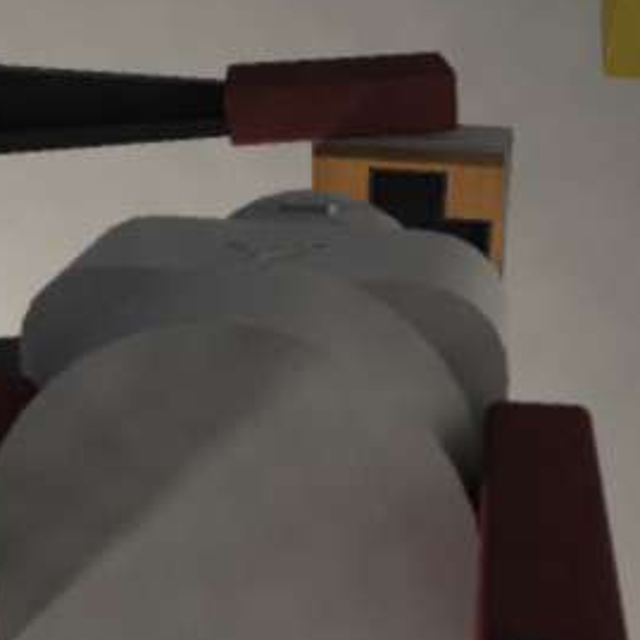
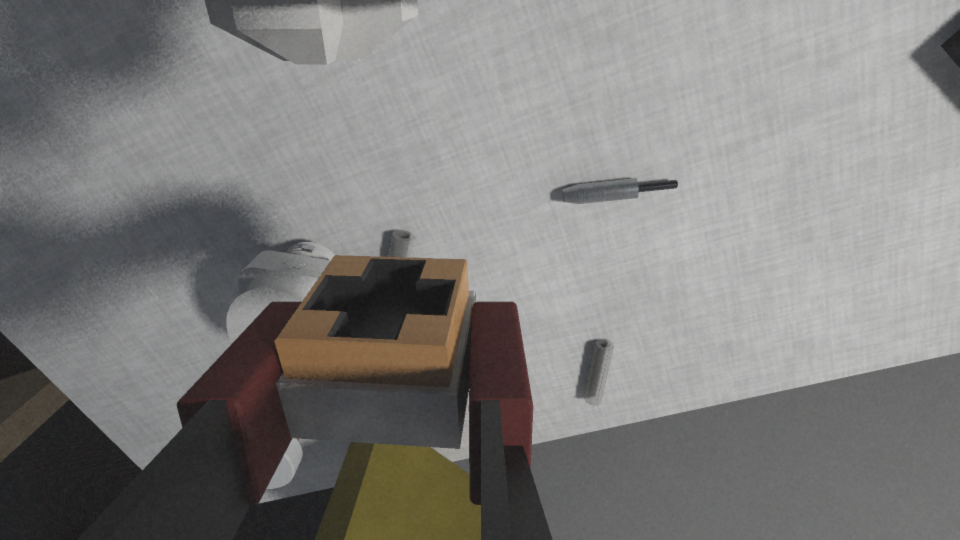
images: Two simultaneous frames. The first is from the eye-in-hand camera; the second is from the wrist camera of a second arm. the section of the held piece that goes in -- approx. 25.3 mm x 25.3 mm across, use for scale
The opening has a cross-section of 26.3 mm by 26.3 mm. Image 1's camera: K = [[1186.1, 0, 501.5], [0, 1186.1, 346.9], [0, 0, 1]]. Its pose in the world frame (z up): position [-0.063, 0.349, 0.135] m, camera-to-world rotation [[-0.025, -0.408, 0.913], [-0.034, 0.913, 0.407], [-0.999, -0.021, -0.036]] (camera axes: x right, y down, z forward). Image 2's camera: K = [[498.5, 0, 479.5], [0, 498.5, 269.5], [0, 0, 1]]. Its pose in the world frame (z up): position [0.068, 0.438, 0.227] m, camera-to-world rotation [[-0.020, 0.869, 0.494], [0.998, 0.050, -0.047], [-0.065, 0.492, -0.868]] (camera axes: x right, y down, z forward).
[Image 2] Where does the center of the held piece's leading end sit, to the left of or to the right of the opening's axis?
Left
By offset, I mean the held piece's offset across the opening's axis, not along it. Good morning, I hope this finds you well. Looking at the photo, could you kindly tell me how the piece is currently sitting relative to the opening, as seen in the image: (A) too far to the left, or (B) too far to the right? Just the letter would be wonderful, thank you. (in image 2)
A
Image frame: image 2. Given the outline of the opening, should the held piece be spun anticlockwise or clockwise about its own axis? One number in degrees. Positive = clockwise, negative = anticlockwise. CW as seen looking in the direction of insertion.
0
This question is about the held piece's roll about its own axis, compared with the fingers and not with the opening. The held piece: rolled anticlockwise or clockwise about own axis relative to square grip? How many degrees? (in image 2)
0°
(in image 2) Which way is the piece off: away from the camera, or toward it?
toward
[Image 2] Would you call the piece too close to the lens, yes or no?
Yes
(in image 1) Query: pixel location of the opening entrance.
[405, 252]
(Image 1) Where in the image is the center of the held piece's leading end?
[325, 346]
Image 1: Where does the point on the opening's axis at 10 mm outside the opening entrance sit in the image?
[400, 271]
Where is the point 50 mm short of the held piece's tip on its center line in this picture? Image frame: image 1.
[245, 554]
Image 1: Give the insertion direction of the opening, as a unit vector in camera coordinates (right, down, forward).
[0.00, -0.38, 0.93]
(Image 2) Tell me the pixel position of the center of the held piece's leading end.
[325, 58]
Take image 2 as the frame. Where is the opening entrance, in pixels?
[382, 294]
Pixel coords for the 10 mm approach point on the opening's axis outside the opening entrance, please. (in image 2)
[376, 249]
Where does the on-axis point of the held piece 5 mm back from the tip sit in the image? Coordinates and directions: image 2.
[319, 18]
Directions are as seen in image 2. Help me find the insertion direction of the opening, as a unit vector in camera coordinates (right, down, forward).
[0.02, 0.86, 0.51]
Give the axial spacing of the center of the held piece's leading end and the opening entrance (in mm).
44.5 mm
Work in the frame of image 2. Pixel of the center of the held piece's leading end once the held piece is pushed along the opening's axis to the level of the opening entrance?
[367, 314]
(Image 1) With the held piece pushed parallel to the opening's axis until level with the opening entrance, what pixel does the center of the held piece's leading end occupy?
[362, 244]
